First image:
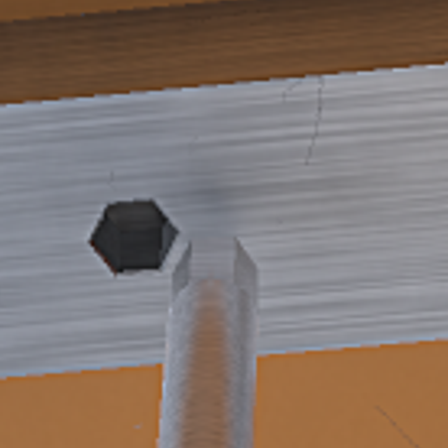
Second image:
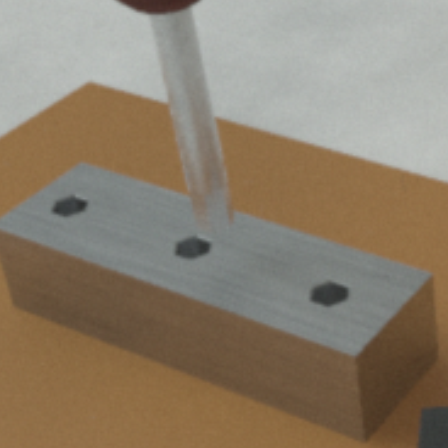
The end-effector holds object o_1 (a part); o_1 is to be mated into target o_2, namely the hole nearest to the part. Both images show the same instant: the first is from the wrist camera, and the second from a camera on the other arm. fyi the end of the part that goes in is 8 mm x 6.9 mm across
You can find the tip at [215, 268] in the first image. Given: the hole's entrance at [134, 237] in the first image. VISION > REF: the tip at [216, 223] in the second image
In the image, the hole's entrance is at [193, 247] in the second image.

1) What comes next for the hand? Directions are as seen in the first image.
Roll the part 2.8° counterclockwise, as seen from its rear end. Move the part 7.7 mm left and 1.1 mm farther from the camera. Then slide it straight in.
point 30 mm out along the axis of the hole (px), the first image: [125, 384]
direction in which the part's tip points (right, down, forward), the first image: [0.04, -0.44, 0.90]
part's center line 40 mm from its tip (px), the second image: [178, 51]
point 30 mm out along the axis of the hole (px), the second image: [169, 125]
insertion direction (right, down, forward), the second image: [0.03, 0.83, 0.55]
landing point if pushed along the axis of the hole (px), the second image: [222, 256]
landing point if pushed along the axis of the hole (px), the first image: [215, 230]
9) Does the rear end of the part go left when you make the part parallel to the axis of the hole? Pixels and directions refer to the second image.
no
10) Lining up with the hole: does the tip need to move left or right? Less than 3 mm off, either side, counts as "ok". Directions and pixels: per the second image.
left
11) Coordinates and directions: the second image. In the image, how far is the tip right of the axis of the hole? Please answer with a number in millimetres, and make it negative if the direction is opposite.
+5.5
